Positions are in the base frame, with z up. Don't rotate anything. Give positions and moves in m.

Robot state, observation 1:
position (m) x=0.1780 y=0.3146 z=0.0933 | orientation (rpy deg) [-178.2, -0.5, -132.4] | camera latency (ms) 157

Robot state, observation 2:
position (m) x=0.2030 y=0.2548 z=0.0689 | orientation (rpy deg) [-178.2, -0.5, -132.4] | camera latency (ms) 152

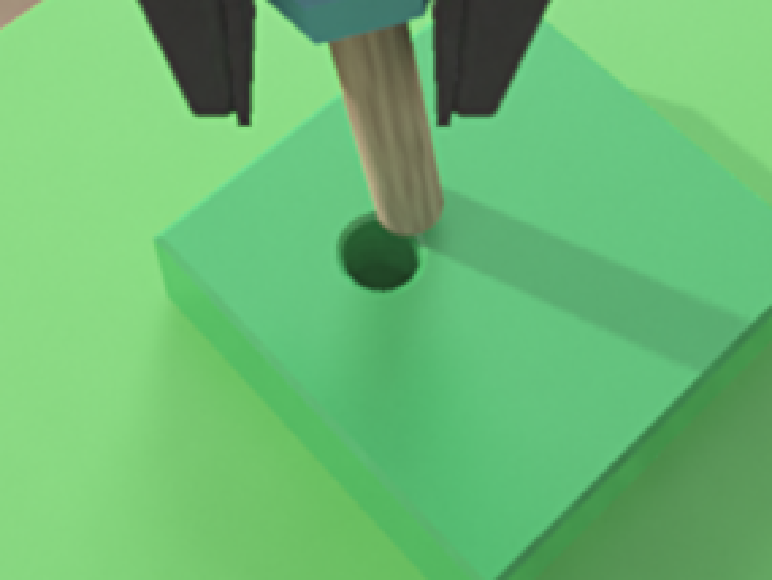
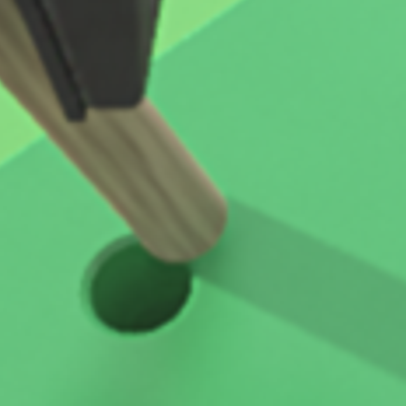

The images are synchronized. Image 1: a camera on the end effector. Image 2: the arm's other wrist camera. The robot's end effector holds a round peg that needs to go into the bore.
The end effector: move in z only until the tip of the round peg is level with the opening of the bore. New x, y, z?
x=0.2030 y=0.2548 z=0.0683
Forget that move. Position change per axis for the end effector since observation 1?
x=0.0250 y=-0.0598 z=-0.0244
